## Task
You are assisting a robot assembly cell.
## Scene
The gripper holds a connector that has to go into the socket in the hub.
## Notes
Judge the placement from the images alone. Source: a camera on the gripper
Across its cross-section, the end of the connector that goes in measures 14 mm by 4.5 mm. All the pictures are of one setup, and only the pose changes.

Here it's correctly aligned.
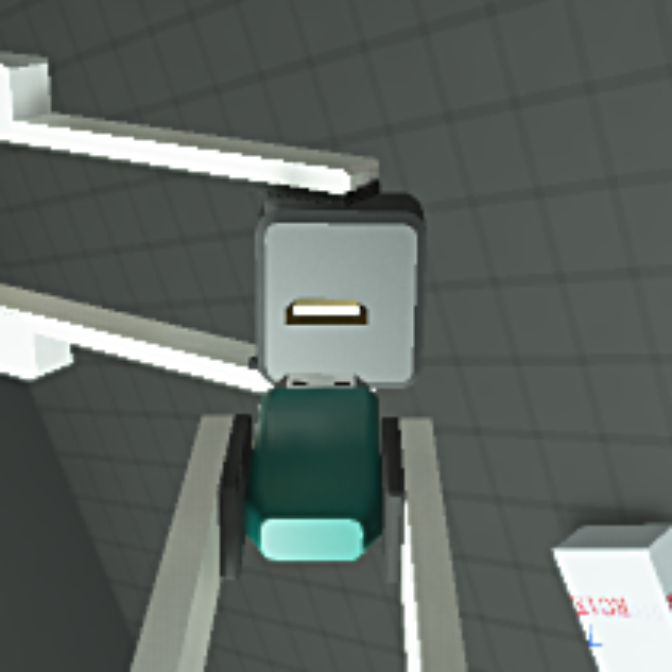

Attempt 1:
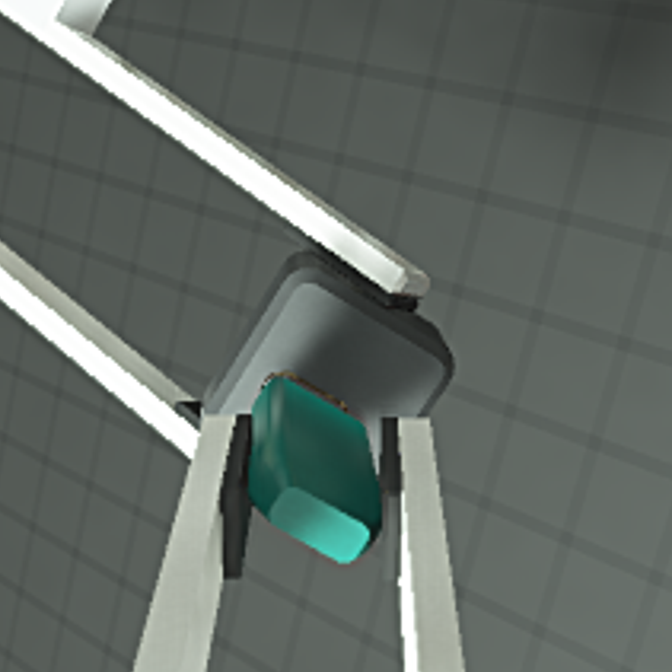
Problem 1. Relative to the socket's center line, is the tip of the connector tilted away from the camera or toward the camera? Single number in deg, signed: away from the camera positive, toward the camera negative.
0
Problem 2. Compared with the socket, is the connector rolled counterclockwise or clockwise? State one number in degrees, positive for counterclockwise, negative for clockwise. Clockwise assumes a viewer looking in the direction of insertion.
0

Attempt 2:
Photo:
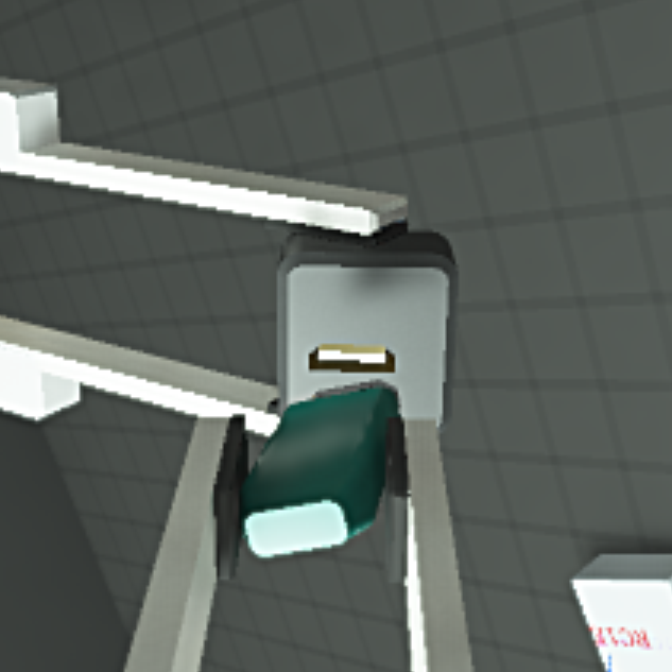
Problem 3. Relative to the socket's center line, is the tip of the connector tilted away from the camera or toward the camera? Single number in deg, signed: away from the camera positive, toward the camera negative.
4
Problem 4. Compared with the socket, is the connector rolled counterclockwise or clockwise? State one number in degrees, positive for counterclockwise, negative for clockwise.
15

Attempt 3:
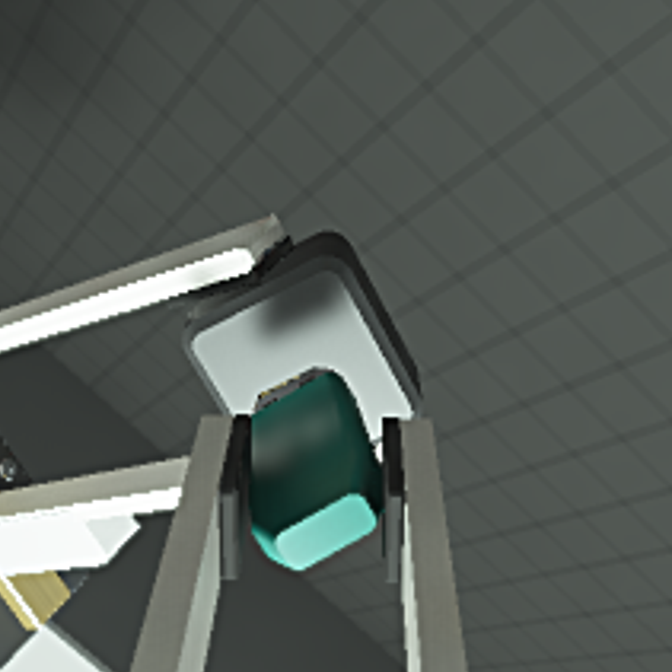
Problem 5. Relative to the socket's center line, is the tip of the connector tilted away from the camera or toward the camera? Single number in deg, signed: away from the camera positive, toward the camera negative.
4
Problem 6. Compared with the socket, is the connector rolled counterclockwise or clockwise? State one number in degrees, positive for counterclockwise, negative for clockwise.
1

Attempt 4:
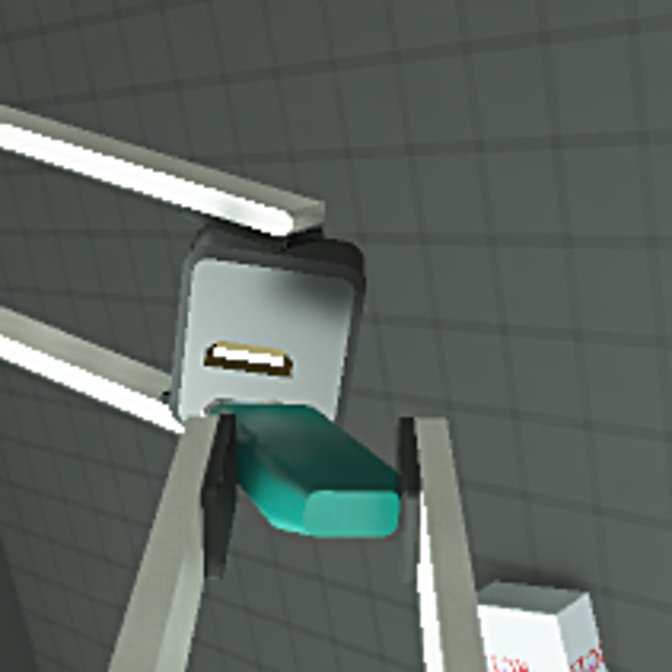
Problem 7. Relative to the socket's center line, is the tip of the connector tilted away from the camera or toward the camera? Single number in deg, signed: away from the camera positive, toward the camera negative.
12
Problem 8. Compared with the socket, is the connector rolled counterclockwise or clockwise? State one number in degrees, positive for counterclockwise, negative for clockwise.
0

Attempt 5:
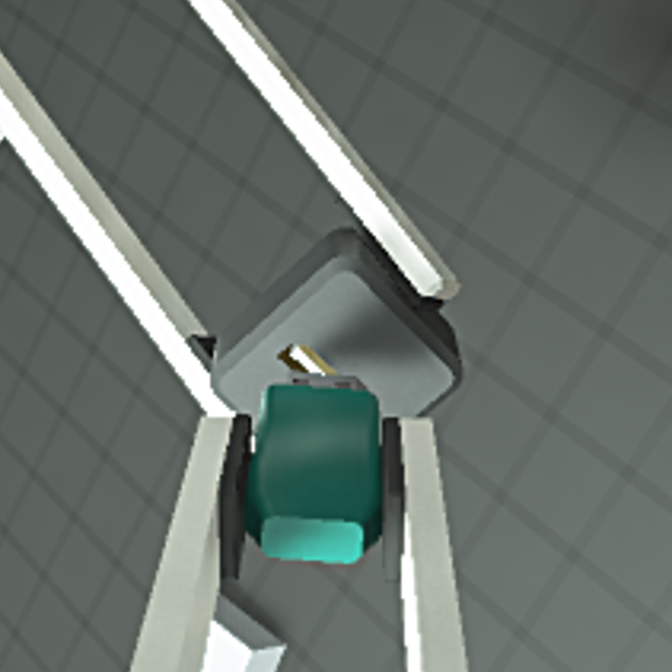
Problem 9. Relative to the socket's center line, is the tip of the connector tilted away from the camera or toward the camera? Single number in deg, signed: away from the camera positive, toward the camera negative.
3
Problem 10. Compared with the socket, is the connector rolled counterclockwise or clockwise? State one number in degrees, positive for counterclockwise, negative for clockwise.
42

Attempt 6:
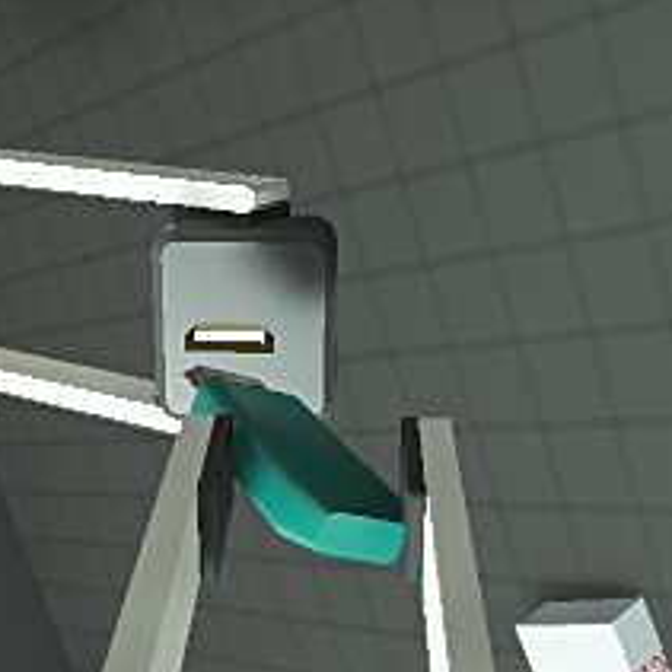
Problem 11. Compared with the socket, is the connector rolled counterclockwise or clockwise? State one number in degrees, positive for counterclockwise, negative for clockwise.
-21
